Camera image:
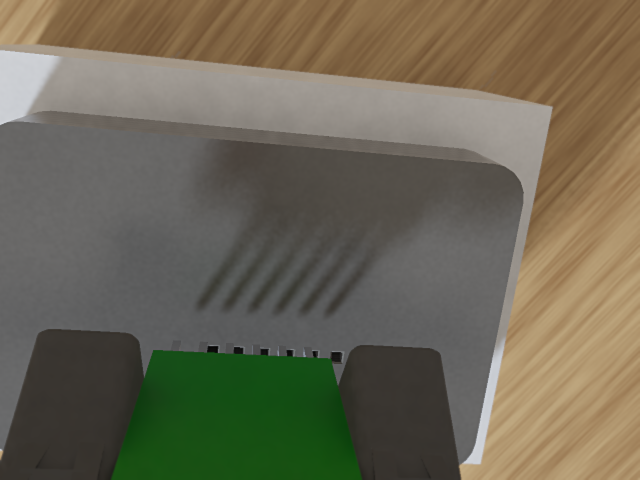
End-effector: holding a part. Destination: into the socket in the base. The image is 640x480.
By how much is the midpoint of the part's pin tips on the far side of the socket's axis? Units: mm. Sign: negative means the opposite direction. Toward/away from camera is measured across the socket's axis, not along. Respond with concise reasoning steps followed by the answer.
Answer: Tip at (242, 347), socket at (275, 354)
Gap along the axis ≈ 2.4 mm
Pushed straight in, it lands at (243, 339)
Its miss has a component of 16.4 px nearer to the camera
Scale that way ≈ 6.51 px/mm
Offset = 16.4 / 6.51 = 2.5 mm
=> -2.5
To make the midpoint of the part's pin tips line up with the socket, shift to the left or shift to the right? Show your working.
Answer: Tip at (242, 347), socket at (275, 354)
Gap along the axis ≈ 2.4 mm
Pushed straight in, it lands at (243, 339)
Its miss has a component of 31.8 px to the left
Scale that way ≈ 7.21 px/mm
Offset = 31.8 / 7.21 = 4.4 mm
=> Right
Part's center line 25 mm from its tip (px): (239, 459)
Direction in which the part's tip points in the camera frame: [-0.10, -0.28, 0.95]
